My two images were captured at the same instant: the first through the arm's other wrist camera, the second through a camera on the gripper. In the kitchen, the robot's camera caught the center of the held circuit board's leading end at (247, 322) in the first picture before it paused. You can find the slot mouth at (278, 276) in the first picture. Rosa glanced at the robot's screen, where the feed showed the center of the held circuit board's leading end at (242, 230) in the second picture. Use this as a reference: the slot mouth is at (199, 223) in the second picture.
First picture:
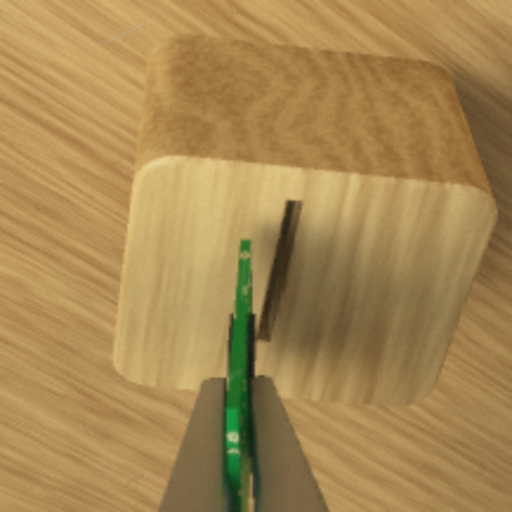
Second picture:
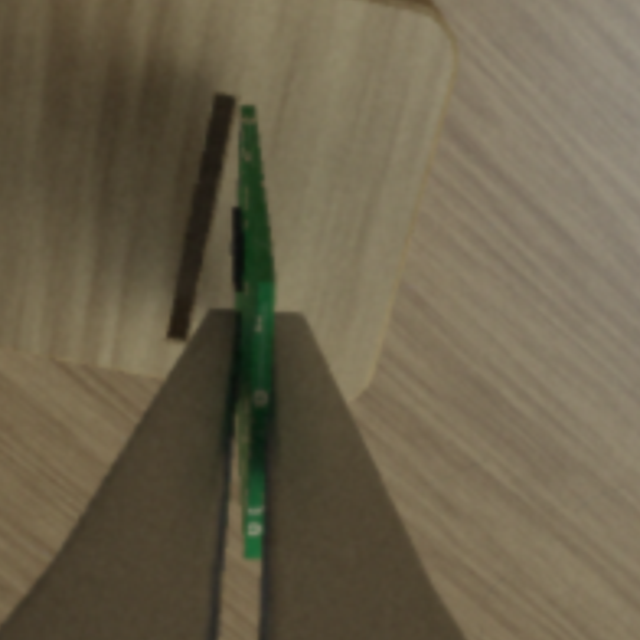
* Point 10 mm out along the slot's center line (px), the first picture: (282, 327)
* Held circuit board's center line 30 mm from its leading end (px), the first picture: (236, 488)
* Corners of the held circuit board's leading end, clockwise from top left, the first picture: (240, 238), (251, 238), (254, 400), (244, 399)
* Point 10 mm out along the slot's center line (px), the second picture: (194, 258)
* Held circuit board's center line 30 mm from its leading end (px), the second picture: (257, 410)
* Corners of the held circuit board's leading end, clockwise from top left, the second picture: (240, 103), (255, 103), (245, 341), (231, 341)
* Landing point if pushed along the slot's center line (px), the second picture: (244, 206)
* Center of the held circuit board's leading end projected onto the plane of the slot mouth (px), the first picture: (246, 287)
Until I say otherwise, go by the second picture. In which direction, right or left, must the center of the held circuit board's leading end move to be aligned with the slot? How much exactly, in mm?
Left, 5.0 mm
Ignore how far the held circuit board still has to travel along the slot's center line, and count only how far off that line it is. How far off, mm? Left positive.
-5.0 mm
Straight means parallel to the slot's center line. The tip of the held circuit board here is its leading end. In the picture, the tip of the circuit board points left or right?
left
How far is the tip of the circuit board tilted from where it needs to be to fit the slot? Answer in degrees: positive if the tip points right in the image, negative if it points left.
-4.5°
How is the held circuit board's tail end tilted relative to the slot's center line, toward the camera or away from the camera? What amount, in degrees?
Away, 8.6°
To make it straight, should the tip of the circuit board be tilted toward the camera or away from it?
The tip should be tilted 8.6° away from the camera.
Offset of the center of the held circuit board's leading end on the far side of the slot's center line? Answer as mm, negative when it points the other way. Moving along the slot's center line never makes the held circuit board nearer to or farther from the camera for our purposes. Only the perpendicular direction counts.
-2.7
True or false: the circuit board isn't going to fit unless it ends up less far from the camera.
False
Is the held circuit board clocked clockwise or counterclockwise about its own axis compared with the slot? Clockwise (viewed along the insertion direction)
Counterclockwise
